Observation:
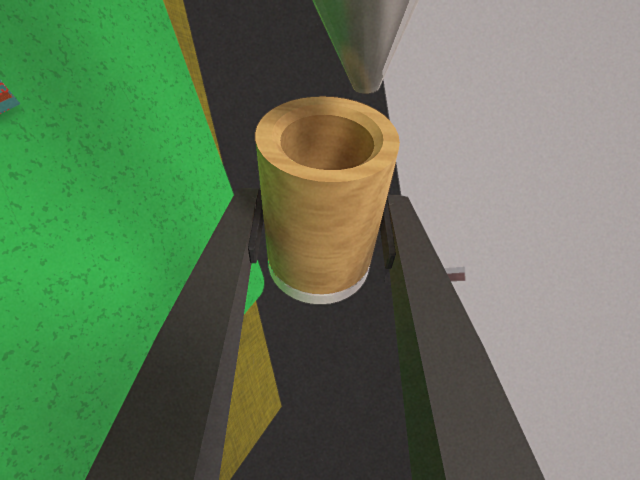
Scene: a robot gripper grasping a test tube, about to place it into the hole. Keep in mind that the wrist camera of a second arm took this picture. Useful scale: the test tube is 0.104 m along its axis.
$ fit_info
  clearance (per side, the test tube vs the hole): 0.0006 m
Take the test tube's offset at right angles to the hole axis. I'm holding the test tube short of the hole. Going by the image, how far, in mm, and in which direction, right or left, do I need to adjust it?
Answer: 8.0 mm, left

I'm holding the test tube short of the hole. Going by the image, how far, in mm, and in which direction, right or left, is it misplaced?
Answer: 8.0 mm, right

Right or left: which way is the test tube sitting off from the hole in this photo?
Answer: right

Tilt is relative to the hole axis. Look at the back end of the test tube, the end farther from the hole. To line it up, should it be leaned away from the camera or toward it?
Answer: Toward it

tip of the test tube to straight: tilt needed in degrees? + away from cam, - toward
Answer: +3°

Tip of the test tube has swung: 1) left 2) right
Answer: 2

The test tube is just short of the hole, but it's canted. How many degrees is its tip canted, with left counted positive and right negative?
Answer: -8°

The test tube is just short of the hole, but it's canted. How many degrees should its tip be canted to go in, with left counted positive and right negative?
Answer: +8°
